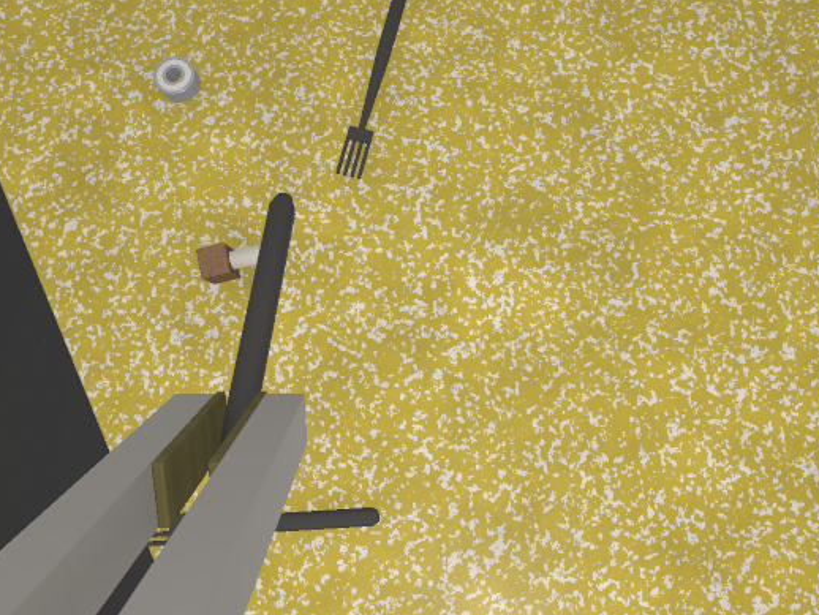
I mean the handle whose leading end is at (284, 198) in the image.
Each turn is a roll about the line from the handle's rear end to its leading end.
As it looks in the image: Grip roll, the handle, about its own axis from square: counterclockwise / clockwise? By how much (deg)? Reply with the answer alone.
10 degrees clockwise

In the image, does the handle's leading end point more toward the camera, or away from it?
away
